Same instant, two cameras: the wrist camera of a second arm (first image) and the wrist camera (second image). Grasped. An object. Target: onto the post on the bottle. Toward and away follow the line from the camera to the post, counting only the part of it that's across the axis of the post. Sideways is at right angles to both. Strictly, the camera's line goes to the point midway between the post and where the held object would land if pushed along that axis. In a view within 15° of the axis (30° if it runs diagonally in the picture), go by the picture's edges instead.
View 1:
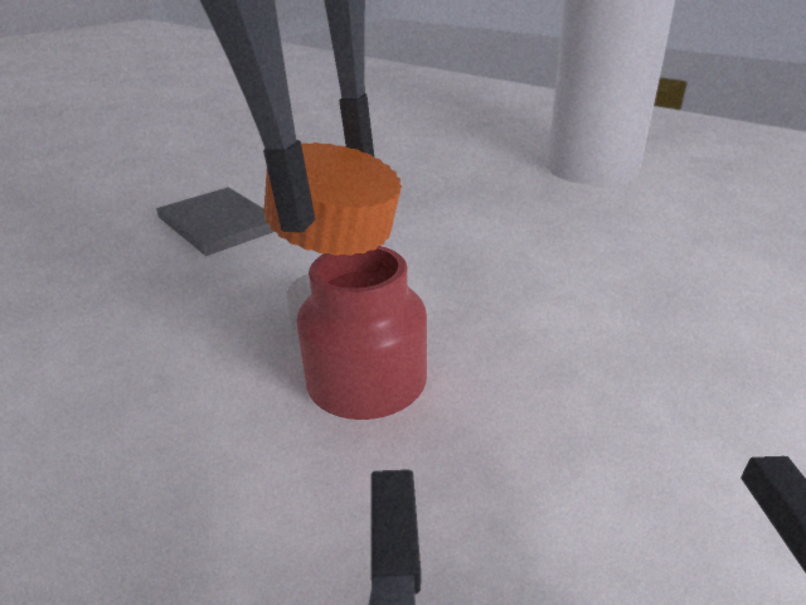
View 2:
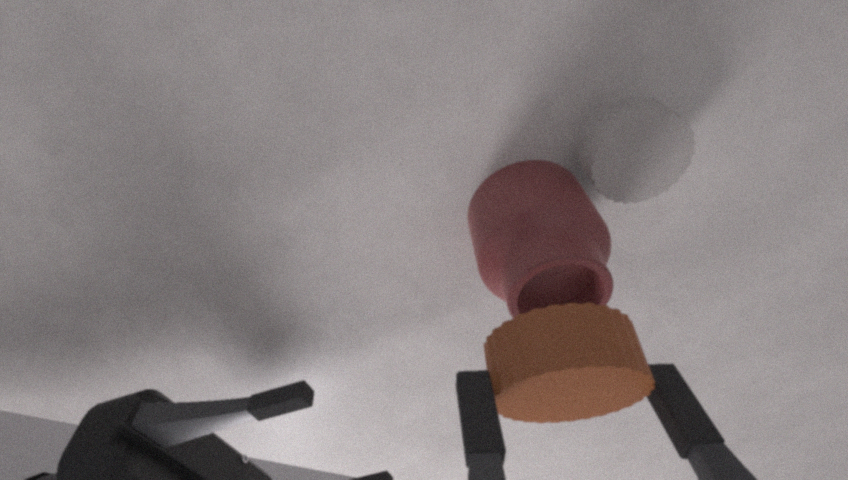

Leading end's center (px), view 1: (328, 218)
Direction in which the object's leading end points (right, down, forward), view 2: [-0.04, -0.78, 0.63]
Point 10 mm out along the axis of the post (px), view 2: (568, 317)
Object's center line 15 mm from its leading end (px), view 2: (567, 386)
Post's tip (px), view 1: (357, 266)
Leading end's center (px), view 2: (556, 340)
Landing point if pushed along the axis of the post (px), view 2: (536, 287)

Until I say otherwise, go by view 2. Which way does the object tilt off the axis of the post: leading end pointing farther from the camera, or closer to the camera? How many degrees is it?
Closer, 13°

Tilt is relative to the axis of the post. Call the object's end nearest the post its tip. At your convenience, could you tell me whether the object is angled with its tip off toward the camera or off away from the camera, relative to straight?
Toward
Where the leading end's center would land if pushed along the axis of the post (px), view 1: (335, 276)
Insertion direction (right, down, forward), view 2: [-0.05, -0.60, 0.80]
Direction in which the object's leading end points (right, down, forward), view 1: [-0.21, 0.77, 0.61]

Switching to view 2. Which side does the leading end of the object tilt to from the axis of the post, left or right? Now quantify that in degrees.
Right, 6°

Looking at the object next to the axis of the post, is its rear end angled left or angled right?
Left
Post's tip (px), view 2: (560, 297)
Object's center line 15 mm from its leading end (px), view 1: (334, 182)
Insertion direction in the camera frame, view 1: [0.02, 0.83, 0.56]

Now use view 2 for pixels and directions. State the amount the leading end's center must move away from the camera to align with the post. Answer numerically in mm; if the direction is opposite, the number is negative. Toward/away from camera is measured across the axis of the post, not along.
9.4
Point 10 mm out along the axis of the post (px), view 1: (356, 244)

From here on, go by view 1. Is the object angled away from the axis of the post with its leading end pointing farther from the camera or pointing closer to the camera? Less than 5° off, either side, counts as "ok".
Farther

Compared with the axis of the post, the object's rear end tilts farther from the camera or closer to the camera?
Closer

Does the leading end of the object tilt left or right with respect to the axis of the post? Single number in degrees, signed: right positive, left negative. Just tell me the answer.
-13
